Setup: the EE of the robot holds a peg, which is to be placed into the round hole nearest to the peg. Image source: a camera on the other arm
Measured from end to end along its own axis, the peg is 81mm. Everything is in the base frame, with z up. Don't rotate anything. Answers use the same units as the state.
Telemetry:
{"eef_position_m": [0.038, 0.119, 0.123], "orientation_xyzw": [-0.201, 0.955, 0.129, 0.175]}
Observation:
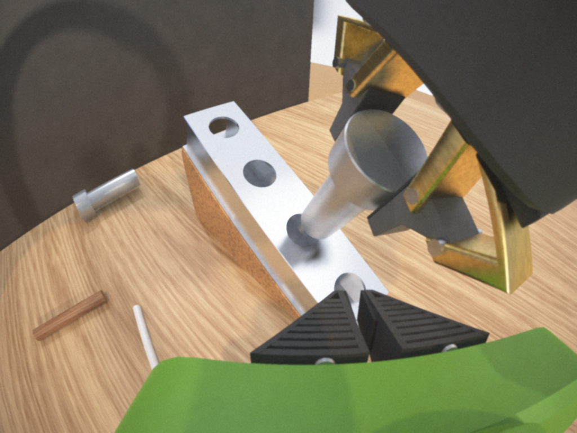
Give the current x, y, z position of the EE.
[0.038, 0.119, 0.123]
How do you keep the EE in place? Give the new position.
[0.038, 0.119, 0.123]
